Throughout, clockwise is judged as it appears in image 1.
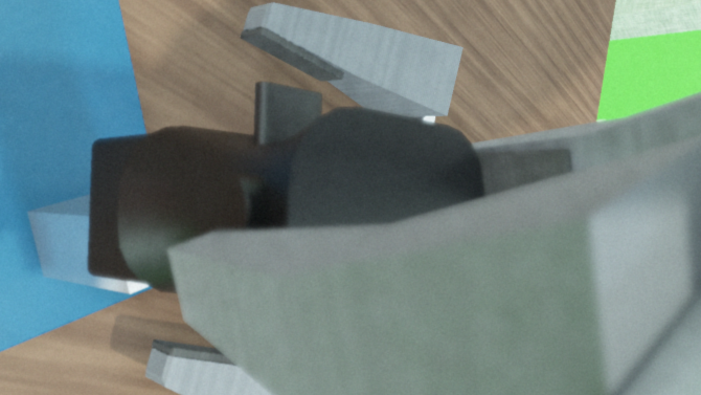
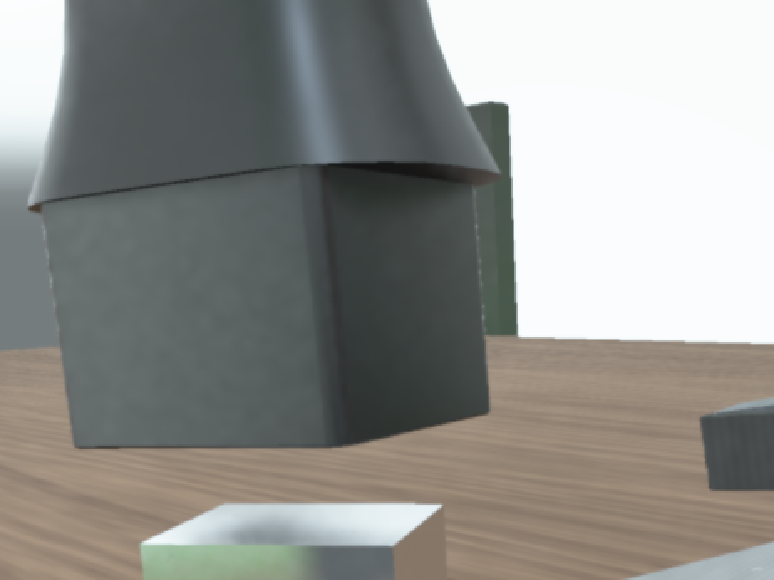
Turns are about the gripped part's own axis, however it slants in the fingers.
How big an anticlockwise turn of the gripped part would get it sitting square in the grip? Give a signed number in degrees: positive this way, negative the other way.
17
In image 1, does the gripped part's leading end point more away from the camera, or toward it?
away
